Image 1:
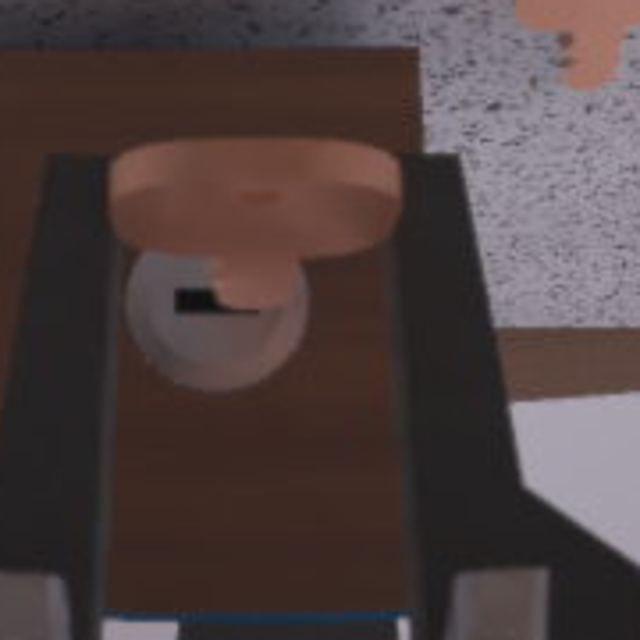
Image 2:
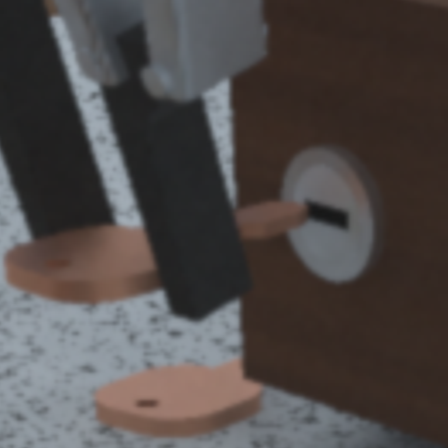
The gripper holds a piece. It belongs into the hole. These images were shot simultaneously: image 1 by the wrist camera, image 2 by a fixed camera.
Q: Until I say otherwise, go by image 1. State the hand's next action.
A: Move the piece 3.6 mm to the left. Then guide it straight in.
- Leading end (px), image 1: (249, 299)
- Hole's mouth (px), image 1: (216, 300)
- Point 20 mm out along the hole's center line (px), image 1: (208, 256)
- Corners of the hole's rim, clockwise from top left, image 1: (173, 287), (260, 287), (260, 313), (173, 314)
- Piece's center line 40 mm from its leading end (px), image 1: (255, 193)
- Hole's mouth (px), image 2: (326, 215)
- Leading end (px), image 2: (302, 211)
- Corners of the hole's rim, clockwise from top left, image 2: (305, 198), (348, 211), (348, 231), (305, 218)
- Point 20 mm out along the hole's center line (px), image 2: (222, 244)
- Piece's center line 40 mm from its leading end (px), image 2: (82, 268)
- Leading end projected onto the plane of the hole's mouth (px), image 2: (310, 209)
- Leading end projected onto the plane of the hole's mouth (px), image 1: (249, 302)
